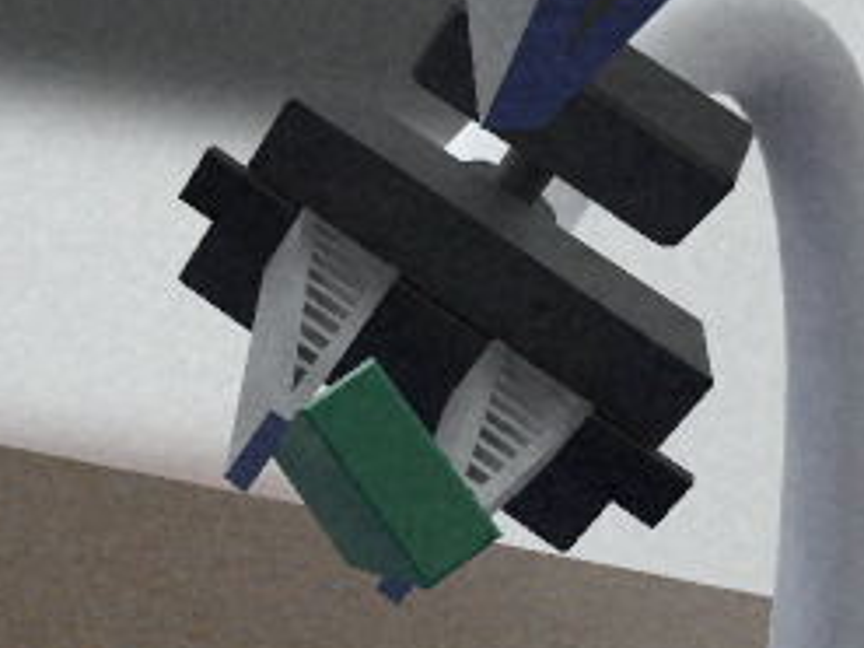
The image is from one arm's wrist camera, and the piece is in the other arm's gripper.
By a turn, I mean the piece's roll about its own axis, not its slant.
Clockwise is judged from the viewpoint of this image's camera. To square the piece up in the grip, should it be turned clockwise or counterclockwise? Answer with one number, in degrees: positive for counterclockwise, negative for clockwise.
19
